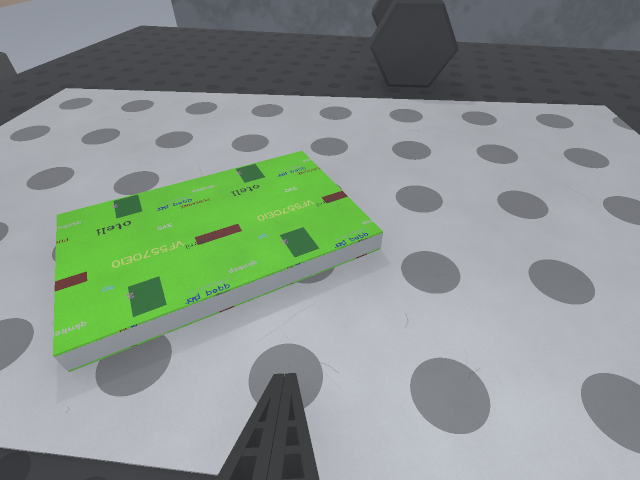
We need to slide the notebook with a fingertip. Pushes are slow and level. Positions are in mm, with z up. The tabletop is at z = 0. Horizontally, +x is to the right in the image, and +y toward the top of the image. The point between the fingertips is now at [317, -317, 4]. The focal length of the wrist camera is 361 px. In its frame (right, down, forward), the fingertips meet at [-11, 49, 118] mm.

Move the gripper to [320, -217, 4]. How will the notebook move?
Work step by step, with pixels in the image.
The push goes from [285, 389] to [305, 204].
In the image, it goes mostly up.
The center of mass is at [216, 231].
The push's line passes right of the center of mass.
Pushing up, right of the center of mass, turns it counterclockwise.
Answer: It slides, and turns counterclockwise by about 30° (seen from above).
